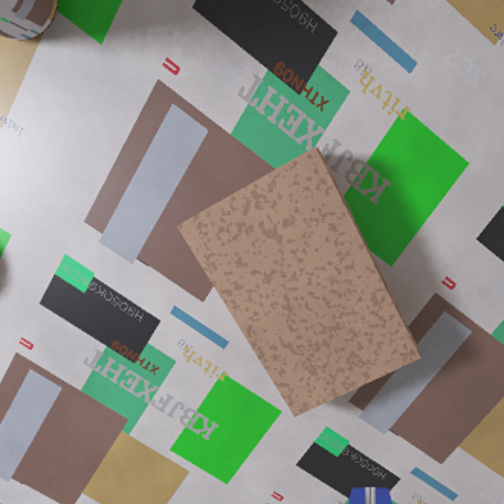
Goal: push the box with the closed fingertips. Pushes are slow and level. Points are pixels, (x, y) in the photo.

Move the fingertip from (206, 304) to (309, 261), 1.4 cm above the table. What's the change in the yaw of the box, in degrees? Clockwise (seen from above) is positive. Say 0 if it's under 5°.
26
